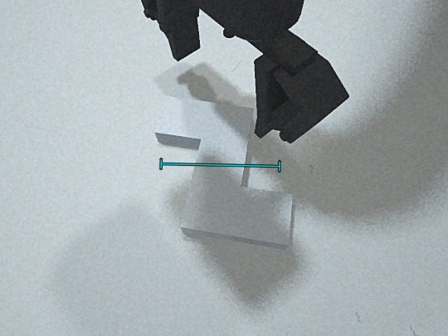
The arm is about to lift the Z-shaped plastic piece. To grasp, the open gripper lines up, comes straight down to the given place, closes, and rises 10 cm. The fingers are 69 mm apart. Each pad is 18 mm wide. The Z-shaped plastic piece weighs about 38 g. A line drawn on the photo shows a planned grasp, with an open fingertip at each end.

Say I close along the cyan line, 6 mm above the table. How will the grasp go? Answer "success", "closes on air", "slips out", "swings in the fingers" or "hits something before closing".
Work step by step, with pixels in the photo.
Open fingertips: [161, 163] and [279, 166]
Way in: clear.
The fingers overlap it by 5 mm from their tips.
Width at the pads: 30 mm
Once gripped, the pads press on it head-on.
Weight: about 38 g
Center of mass: [220, 166], 1 mm horizontally from the middle of where it's gripped
The pads can hold that.
Answer: success
